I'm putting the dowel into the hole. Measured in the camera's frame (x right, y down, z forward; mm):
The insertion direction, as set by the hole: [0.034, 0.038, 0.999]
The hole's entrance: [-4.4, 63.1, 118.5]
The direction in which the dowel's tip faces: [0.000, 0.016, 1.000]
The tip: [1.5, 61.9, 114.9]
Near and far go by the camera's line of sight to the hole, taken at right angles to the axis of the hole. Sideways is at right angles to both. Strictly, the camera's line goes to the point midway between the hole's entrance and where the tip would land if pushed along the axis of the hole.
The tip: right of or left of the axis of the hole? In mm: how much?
right, 5.8 mm
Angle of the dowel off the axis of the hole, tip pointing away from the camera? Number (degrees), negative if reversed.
-1.0
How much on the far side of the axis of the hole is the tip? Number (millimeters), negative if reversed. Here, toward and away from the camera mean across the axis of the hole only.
-1.7
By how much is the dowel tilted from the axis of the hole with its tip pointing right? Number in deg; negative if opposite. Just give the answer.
-2.1
